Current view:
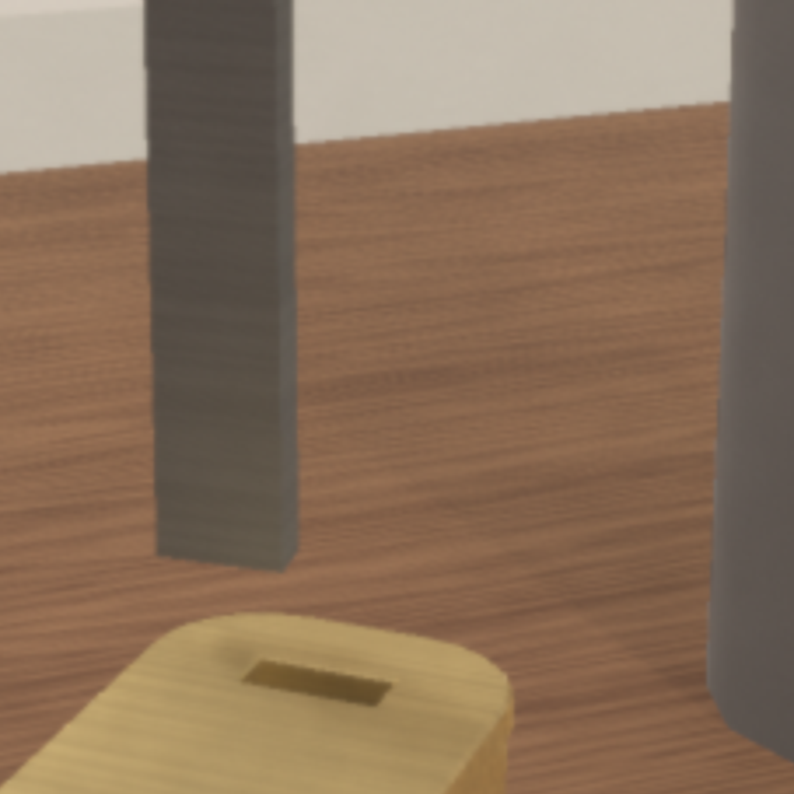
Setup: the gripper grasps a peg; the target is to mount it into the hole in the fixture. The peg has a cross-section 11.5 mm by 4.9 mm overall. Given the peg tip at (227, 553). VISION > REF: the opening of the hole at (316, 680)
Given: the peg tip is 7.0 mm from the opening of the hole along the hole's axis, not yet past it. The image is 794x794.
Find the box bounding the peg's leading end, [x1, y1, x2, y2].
[156, 533, 299, 573]
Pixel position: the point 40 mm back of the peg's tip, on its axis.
(220, 114)
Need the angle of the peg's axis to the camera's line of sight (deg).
65°
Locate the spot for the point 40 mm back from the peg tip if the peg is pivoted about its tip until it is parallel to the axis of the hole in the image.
(232, 108)
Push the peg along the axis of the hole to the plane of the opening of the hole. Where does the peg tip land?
(227, 628)
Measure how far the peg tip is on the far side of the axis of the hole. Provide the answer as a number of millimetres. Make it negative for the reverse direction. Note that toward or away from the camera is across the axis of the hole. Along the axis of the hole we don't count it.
10.5
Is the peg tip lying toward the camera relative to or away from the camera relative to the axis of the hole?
Away
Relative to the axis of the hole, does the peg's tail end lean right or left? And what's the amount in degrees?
Left, 1°
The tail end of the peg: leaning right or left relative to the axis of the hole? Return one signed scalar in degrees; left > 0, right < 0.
1
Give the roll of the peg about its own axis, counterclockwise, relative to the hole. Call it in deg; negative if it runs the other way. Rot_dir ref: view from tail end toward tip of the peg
3
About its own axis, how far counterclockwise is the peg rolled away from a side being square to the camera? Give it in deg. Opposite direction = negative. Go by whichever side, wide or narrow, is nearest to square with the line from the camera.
-19
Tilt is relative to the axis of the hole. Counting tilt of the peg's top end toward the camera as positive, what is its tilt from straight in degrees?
3°
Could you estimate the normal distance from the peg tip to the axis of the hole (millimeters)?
13.0 mm
